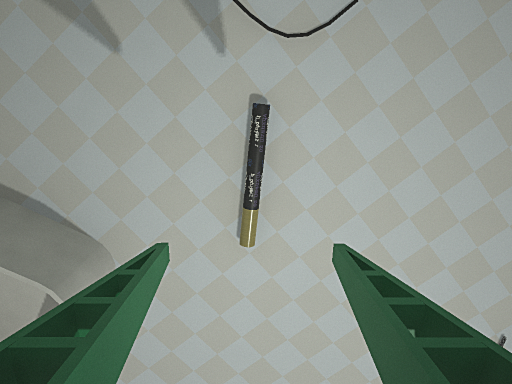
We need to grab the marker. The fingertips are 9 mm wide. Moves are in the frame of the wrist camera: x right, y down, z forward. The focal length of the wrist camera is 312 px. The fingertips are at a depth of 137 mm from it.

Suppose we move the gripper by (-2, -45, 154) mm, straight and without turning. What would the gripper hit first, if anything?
Nothing

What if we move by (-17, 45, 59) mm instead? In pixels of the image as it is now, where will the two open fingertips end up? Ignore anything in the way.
(168, 305) and (282, 305)

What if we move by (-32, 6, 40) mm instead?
(132, 248) and (260, 248)

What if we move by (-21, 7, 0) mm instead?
(121, 268) and (285, 269)

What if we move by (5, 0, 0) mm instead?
(179, 251) and (343, 252)
